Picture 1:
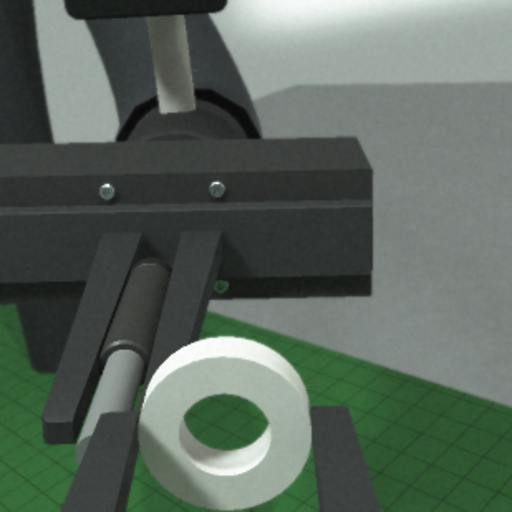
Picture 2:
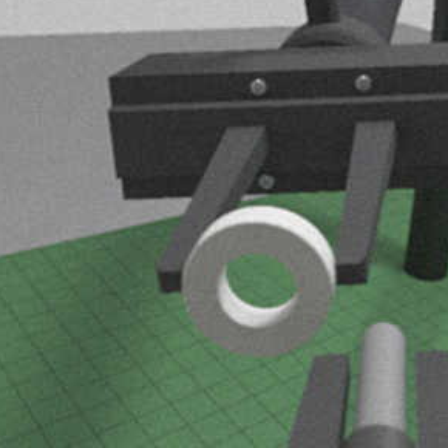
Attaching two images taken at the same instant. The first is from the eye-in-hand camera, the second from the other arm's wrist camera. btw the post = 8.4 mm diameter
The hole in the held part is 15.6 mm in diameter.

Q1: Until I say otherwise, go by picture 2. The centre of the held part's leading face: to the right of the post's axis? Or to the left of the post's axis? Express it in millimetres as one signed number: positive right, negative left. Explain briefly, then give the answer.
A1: Leading end at (257, 291), post at (383, 342)
Gap along the axis ≈ 3.0 mm
Pushed straight on, it lands at (254, 299)
Its miss has a component of 135.0 px left
Scale that way ≈ 5.24 px/mm
Offset = 135.0 / 5.24 = 25.8 mm
Final answer: -25.8
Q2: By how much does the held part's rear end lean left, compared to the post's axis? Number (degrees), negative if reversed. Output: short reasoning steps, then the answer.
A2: Leading end at (257, 291)
10 mm back along its center line: (267, 266)
If it were straight, that would be at (266, 266)
The difference has a component of 0.5 px right
At about 4.86 px/mm, that's 0.5 / 4.86 = 0.1 mm
Its rear end leans asin(0.1 / 10) = 1° that way, so its leading end points left
Final answer: -1
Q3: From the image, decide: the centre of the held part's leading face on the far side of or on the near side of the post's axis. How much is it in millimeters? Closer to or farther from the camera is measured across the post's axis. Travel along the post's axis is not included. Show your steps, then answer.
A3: Picture 2: leading end at (257, 291), post at (383, 342)
Picture 1: leading end at (226, 411), post at (97, 454)
Let g be the gap along the axis, d the offset away from picture 2's camera, and s the offset to the right in picture 2
s ≈ -25.8 mm
In picture 2 it looks 8.6 mm out along the axis: 0.54 g - 0.83 d - 0.13 s = 8.6
In picture 1 it looks -12.0 mm out along the axis: 0.61 g + 0.67 d + 0.43 s = -12.0
Solving: g = 3.2 mm, d = -4.2 mm
Final answer: 4.2 mm to the near side
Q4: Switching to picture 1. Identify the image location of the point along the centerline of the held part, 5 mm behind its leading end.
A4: (225, 429)
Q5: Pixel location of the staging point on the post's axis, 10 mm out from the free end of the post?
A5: (86, 492)
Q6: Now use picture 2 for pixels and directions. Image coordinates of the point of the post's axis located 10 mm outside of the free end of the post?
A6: (384, 314)
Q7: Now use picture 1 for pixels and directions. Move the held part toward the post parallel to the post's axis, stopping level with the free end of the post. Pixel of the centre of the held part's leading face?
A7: (227, 401)
